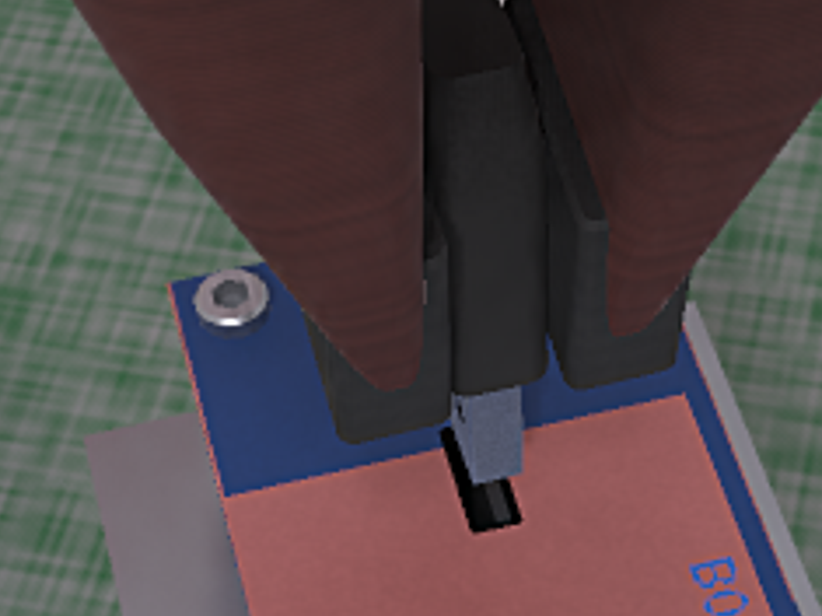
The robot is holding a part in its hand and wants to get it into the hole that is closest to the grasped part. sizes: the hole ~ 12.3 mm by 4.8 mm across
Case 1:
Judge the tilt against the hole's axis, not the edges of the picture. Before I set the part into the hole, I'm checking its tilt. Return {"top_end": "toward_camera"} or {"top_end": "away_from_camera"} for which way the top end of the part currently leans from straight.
{"top_end": "away_from_camera"}

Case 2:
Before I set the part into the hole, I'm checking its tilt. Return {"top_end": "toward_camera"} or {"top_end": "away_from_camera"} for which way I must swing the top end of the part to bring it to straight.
{"top_end": "toward_camera"}

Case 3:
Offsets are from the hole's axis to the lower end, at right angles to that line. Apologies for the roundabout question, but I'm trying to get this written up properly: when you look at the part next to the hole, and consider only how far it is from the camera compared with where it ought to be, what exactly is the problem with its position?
It's too close to the camera

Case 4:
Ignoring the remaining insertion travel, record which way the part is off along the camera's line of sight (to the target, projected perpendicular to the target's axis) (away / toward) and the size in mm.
Toward, 1.0 mm
